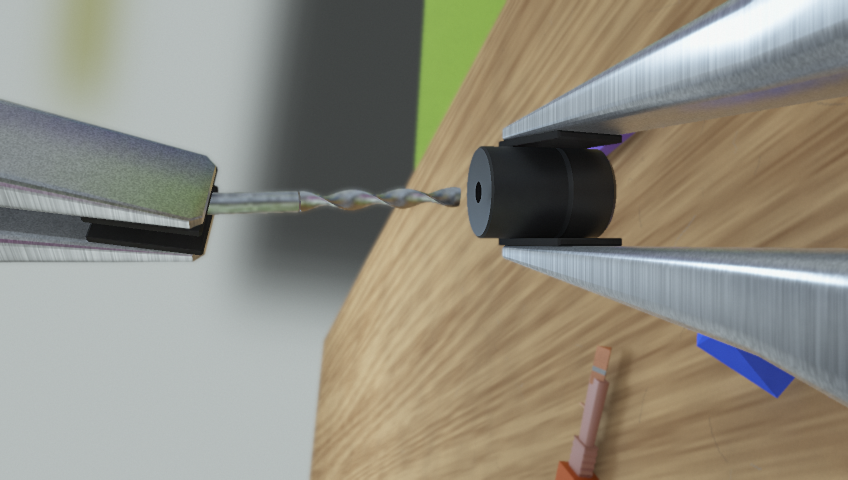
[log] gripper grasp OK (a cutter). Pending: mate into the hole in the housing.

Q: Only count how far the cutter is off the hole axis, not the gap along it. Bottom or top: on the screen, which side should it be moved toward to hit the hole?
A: top
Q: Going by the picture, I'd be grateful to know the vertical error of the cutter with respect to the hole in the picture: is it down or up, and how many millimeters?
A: Down, 0.9 mm
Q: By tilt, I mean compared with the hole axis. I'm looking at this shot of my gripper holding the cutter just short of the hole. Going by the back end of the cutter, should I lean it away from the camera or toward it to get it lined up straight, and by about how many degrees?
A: Away from the camera, 3°
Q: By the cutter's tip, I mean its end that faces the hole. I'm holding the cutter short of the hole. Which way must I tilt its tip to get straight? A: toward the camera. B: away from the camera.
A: A
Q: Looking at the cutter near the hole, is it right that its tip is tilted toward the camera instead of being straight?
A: No
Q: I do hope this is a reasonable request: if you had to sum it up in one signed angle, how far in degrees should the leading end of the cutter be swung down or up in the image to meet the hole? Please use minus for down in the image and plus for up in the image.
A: -2°
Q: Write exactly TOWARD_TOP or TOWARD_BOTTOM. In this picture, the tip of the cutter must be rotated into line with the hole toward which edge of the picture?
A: TOWARD_BOTTOM
